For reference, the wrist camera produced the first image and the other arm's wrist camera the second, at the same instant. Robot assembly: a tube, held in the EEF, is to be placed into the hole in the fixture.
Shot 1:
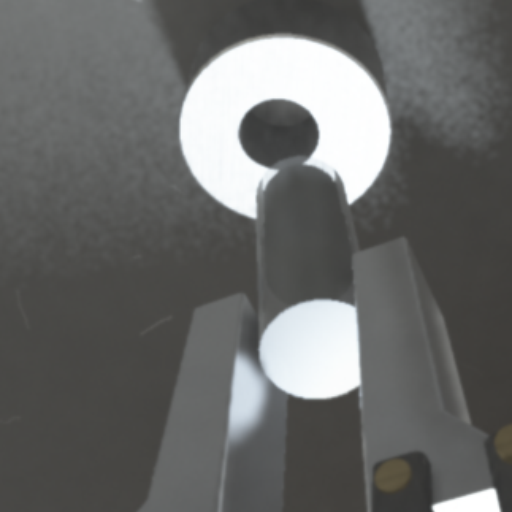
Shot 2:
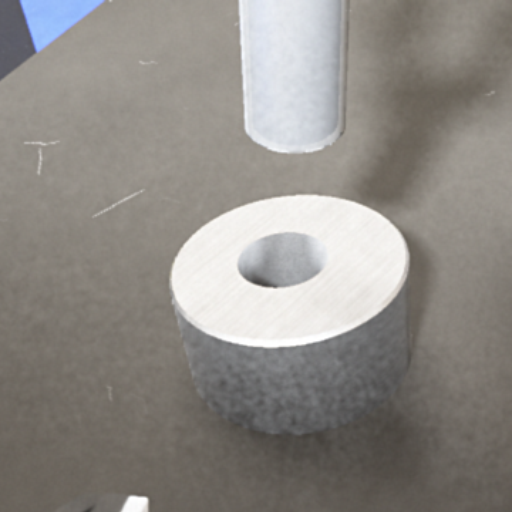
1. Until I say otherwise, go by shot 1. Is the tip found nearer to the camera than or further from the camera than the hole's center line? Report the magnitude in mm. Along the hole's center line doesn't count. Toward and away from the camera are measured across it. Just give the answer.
Nearer, 3.1 mm
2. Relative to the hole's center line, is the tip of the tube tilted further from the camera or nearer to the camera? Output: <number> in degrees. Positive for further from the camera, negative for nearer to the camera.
4.4
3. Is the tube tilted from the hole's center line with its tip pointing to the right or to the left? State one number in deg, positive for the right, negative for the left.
-4.2
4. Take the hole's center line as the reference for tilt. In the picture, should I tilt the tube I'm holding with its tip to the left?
No
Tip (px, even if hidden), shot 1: (300, 195)
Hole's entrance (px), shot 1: (279, 134)
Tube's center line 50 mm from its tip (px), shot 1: (317, 331)
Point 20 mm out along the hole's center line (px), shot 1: (275, 174)
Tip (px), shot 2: (295, 130)
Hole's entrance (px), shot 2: (282, 259)
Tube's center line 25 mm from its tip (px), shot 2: (294, 7)
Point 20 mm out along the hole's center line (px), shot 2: (271, 185)
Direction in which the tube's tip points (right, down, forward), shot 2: [0.01, 0.75, 0.66]
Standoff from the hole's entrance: 33.2 mm
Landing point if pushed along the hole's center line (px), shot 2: (311, 259)
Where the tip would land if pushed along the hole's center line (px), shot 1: (303, 125)
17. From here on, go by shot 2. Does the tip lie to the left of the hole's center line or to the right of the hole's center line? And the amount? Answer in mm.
Right, 6.6 mm
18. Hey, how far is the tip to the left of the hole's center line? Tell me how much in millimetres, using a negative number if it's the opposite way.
-6.6
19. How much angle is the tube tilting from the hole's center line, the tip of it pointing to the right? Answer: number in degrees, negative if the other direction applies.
-6.0
